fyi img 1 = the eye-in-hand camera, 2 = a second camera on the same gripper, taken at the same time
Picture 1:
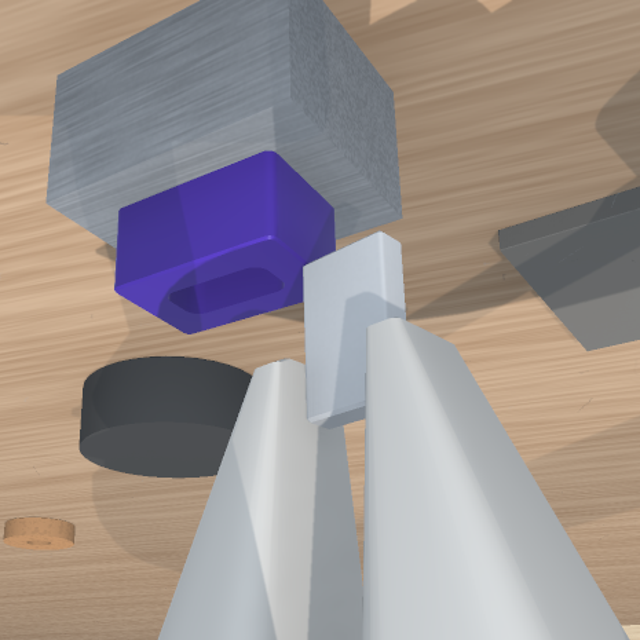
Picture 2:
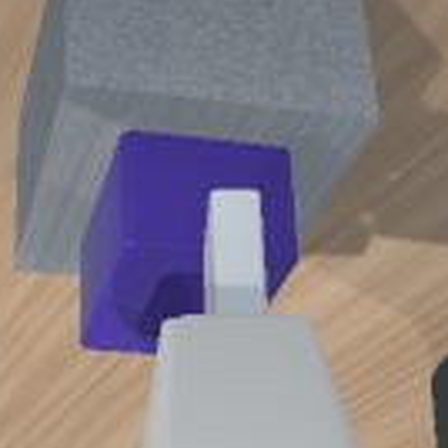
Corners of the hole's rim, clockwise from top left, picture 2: (163, 270), (239, 277), (199, 341), (130, 335)
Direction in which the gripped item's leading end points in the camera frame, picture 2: [0.02, -0.94, 0.35]
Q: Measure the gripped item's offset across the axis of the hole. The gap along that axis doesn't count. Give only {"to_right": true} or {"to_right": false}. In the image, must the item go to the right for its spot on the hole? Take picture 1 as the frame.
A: {"to_right": false}
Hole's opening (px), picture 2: (182, 307)
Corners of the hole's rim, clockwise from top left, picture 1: (161, 295), (259, 264), (290, 287), (194, 316)
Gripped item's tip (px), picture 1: (350, 253)
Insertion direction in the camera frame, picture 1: [0.01, -0.93, 0.36]
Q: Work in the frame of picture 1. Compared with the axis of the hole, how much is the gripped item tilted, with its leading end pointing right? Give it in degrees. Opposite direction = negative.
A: 0
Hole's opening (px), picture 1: (225, 291)
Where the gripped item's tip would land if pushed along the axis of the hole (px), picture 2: (230, 220)
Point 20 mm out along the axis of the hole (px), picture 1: (224, 412)
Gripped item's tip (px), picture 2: (230, 221)
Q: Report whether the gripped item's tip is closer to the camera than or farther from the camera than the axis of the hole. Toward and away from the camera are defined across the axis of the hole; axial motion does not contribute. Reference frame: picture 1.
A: Closer
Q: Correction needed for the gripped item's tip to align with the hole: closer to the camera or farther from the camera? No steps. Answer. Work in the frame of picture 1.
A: Farther
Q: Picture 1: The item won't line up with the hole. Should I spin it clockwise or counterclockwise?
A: Spin it 12° clockwise.
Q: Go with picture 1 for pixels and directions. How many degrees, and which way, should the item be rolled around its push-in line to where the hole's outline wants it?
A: 12° clockwise.
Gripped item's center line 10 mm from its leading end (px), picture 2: (234, 308)
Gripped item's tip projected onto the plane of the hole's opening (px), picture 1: (350, 252)
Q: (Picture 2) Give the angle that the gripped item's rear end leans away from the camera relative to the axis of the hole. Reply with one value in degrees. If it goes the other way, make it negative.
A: 0
